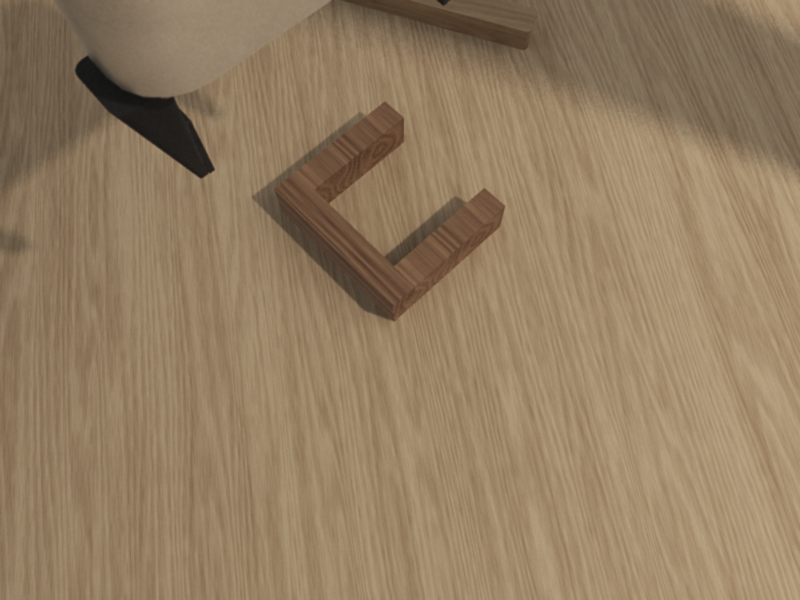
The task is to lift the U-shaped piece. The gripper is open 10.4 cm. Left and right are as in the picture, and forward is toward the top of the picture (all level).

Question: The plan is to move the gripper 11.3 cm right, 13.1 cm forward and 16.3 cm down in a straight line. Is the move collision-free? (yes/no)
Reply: yes
